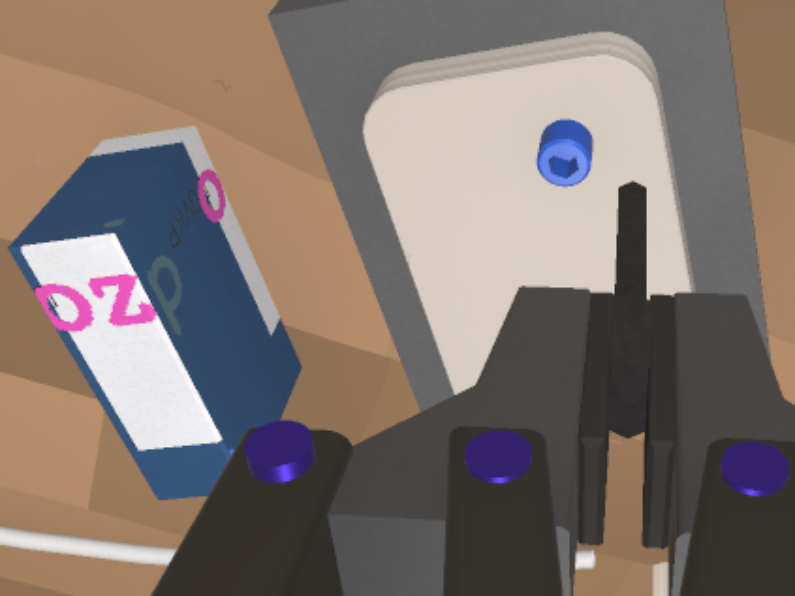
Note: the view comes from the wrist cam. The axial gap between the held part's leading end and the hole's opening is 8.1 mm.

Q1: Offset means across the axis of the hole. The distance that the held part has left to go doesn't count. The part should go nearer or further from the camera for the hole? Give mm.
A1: Further, 2.0 mm.

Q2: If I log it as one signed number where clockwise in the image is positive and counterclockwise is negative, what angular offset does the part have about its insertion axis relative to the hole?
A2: 12°

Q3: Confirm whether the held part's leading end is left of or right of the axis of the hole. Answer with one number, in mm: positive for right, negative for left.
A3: 7.8

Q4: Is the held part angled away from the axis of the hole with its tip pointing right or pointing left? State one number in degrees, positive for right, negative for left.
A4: -1

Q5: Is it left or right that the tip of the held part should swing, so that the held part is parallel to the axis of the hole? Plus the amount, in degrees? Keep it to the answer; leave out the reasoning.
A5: 1° right

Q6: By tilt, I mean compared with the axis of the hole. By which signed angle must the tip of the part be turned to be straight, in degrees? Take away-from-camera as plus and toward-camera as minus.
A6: +3°

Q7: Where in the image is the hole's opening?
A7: (563, 164)

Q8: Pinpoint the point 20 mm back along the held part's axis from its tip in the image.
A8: (630, 316)

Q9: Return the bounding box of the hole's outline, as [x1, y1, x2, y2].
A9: [548, 151, 578, 178]

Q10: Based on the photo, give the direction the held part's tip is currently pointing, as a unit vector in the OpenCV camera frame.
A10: [0.05, -0.63, 0.77]

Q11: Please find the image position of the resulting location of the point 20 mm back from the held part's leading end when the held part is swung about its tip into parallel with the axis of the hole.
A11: (627, 306)

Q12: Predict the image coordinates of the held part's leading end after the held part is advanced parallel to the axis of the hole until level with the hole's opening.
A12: (634, 155)

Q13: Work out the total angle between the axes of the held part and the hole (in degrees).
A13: 3
